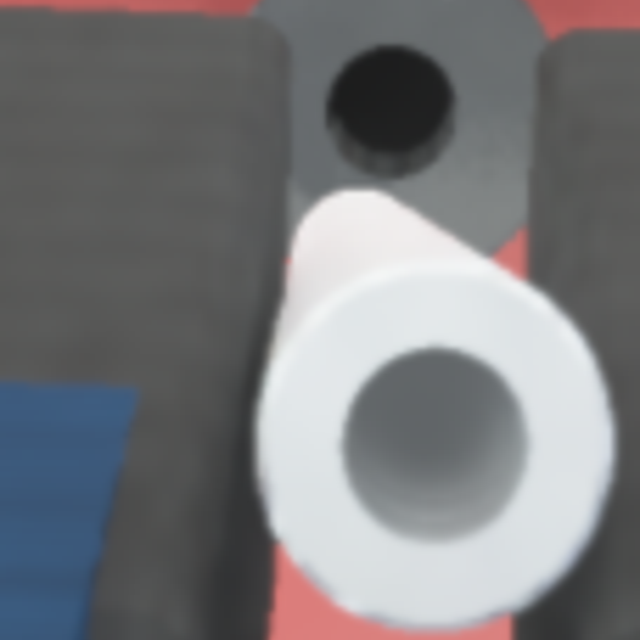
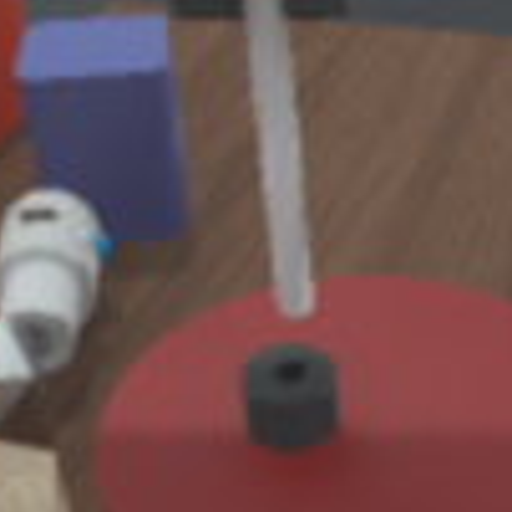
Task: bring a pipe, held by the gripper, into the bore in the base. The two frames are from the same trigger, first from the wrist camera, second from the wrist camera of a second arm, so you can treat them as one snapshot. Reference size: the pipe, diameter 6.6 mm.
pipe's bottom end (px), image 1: (358, 257)
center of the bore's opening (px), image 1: (391, 111)
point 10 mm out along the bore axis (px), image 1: (391, 122)
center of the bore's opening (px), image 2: (288, 371)
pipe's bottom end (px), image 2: (295, 306)
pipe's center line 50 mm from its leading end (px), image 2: (270, 62)
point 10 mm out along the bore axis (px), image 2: (286, 329)
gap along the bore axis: 10.4 mm
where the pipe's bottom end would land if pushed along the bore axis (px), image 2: (298, 350)
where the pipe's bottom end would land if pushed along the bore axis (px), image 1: (360, 236)
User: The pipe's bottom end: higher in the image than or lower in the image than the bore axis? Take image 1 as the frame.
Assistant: lower
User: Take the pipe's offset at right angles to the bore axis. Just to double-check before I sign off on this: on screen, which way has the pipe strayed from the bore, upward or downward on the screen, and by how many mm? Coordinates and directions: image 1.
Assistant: Downward, 6.6 mm
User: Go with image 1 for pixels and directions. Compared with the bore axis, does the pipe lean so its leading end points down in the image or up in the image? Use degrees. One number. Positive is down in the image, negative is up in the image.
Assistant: 3.8
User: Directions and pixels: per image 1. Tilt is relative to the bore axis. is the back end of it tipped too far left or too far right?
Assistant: right
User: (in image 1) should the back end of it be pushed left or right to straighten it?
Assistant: left
